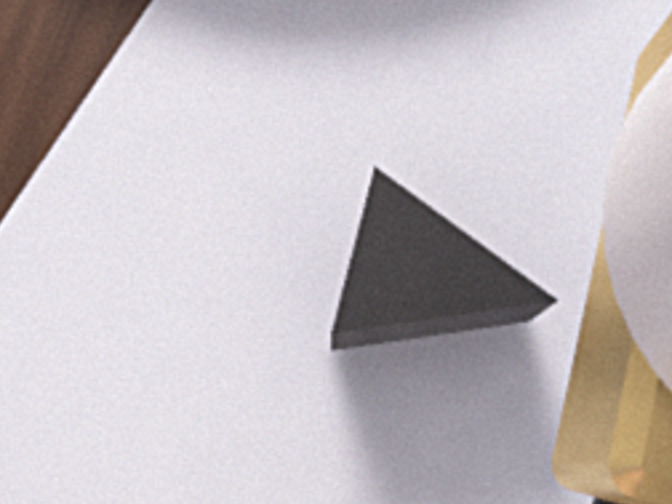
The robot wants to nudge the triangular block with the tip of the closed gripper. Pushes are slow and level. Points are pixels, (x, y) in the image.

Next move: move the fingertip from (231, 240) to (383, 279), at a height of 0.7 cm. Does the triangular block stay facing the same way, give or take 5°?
Yes
